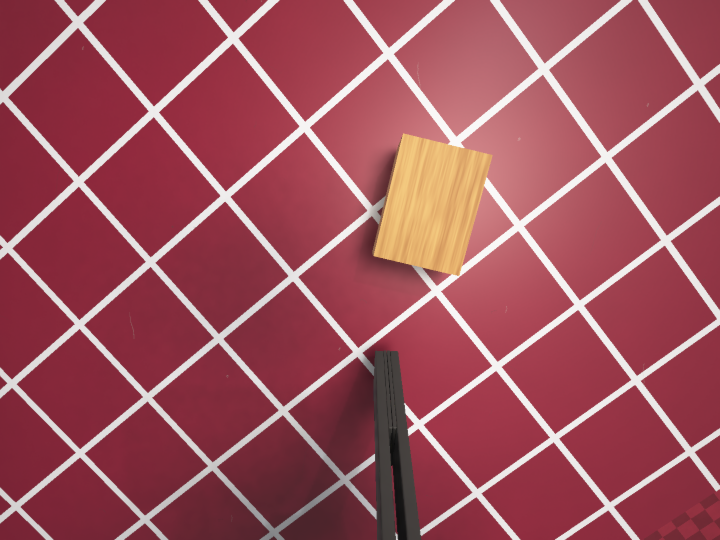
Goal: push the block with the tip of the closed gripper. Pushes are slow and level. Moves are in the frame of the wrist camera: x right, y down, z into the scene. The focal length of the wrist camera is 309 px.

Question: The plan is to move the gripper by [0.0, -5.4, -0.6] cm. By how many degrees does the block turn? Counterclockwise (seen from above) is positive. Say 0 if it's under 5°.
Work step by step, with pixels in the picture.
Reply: The push goes from [385, 369] to [386, 237].
In the picture, it goes mostly up.
The center of mass is at [426, 208].
The push's line passes left of the center of mass.
Pushing up, left of the center of mass, turns it clockwise.
Answer: -22

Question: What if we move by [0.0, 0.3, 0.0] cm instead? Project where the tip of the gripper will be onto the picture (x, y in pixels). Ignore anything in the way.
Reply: [385, 375]
